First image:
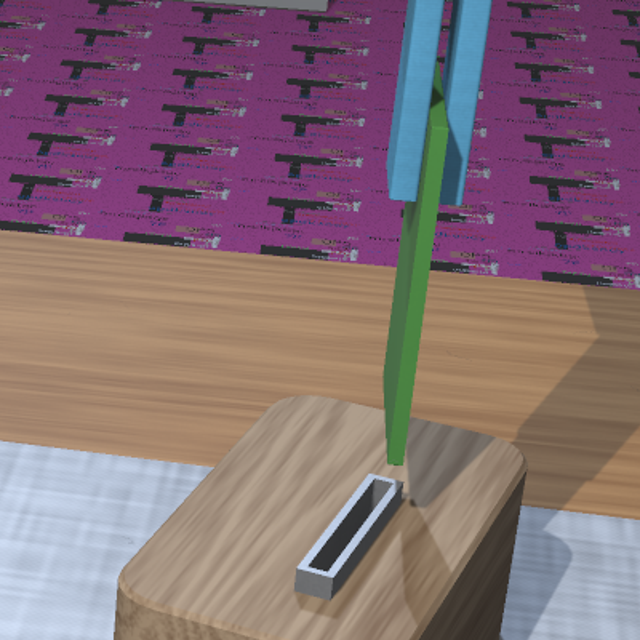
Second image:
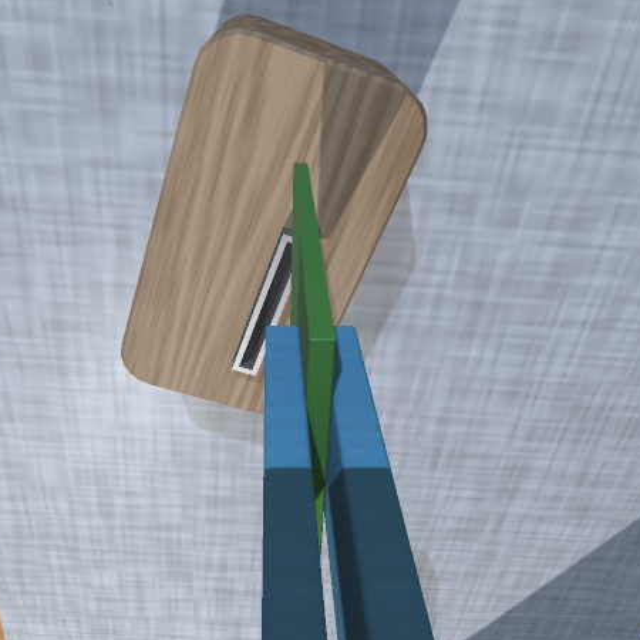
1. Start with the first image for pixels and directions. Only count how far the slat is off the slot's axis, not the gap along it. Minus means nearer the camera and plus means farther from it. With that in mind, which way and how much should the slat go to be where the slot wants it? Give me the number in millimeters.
-23 mm
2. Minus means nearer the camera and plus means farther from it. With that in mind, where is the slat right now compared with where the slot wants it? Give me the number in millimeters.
+23 mm
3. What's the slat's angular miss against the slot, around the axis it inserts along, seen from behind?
19 degrees counterclockwise
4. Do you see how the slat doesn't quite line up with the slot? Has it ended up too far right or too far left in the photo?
It's ended up too far right.
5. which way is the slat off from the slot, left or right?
right
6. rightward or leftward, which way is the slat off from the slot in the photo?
rightward
